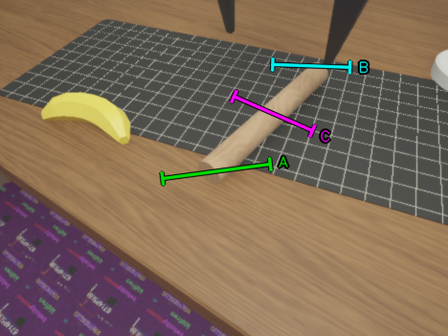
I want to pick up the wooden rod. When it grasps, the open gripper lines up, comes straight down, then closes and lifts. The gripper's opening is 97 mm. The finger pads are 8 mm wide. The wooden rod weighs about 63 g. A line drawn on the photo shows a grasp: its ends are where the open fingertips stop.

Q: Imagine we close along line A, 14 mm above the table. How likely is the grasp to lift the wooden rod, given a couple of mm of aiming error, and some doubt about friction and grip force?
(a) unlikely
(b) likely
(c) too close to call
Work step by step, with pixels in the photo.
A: Open fingertips: (162, 178) and (270, 164)
Way in: clear.
The fingers overlap it by 12 mm from their tips.
They meet a corner or a slope.
That's too steep for friction to hold.
Answer: a
